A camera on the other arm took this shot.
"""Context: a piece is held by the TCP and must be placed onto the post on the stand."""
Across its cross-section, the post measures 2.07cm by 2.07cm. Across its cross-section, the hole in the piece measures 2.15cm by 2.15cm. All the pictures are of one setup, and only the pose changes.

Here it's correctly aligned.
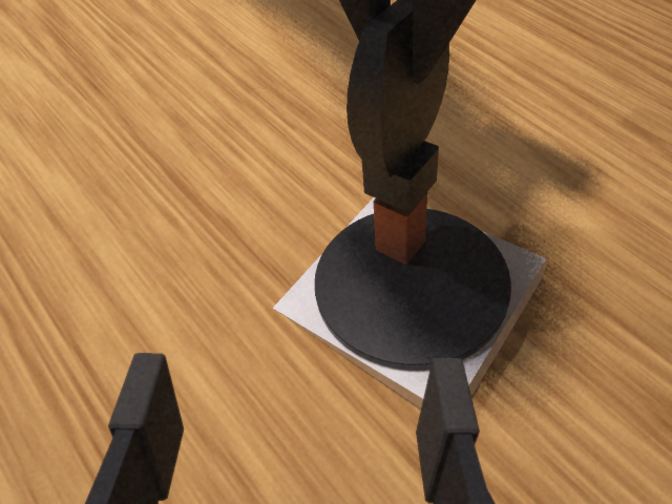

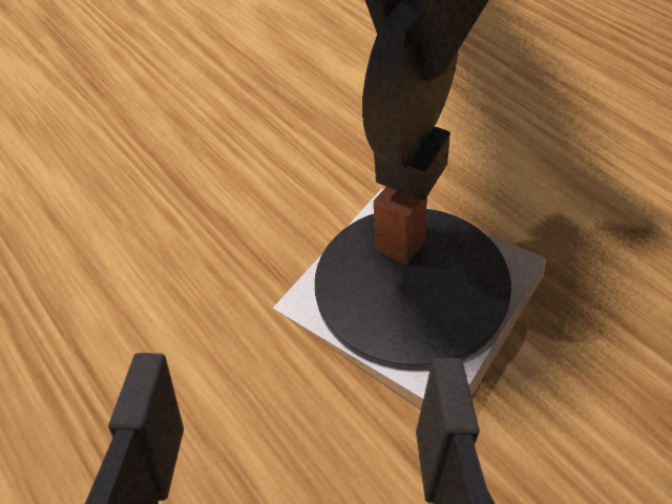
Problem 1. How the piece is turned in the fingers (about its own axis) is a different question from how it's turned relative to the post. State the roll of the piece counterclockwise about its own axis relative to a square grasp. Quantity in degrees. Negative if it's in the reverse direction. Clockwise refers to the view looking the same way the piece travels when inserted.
+22
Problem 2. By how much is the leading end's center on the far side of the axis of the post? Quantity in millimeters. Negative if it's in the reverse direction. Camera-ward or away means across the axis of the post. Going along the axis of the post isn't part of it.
+4
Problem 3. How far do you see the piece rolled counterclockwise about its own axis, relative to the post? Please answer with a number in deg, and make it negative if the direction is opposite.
+4
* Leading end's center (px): (411, 172)
